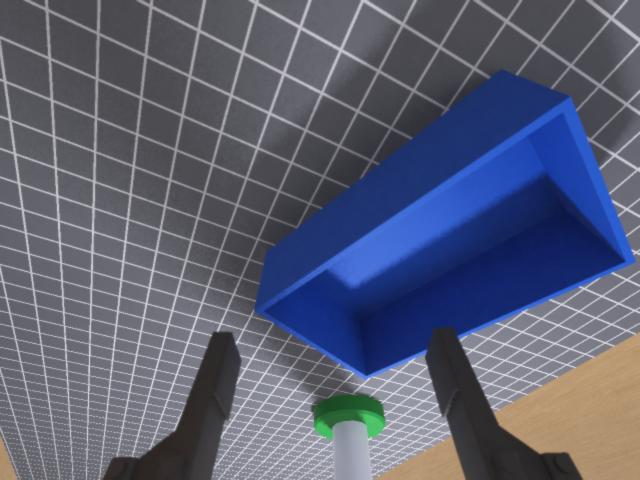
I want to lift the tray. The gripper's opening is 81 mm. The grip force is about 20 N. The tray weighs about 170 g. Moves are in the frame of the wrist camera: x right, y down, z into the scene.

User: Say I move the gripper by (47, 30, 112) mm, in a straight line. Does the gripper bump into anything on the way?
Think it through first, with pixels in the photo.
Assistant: Path of the gripper's tip: (332, 344) to (387, 334)
Height above the table: 105 mm to 35 mm
After 88 mm, a finger hits the tray at (317, 346).
Answer: Yes.

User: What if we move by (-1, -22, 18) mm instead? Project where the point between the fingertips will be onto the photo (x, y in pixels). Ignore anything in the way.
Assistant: (328, 287)

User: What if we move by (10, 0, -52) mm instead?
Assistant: (379, 412)

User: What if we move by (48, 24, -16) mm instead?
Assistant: (461, 422)

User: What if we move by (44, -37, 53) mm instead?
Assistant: (403, 252)

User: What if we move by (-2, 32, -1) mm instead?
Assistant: (327, 421)

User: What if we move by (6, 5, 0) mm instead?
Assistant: (346, 355)

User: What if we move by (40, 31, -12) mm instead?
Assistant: (436, 434)
